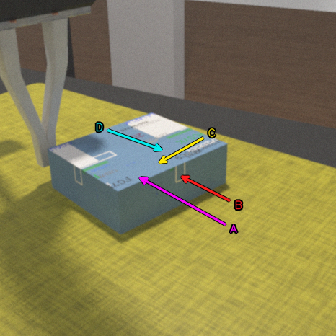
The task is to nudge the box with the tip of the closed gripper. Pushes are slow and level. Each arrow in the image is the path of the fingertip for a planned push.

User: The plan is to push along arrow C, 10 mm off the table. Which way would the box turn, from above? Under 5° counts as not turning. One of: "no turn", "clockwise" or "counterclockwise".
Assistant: no turn
